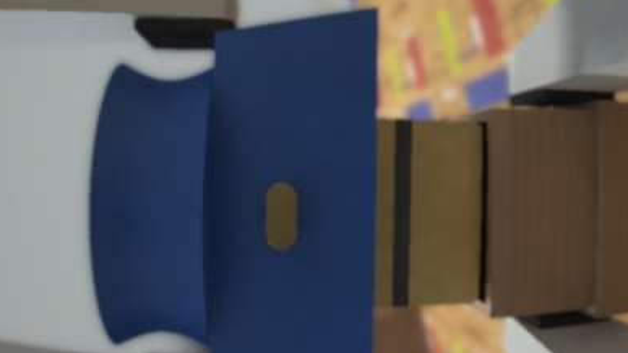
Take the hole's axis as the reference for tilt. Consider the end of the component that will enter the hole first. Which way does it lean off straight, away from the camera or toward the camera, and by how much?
Toward the camera, 2.5°
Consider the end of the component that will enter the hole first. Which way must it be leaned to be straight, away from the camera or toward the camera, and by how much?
Away from the camera, 2.5°
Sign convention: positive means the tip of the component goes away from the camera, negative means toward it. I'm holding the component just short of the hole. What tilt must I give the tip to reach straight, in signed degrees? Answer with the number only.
2.5
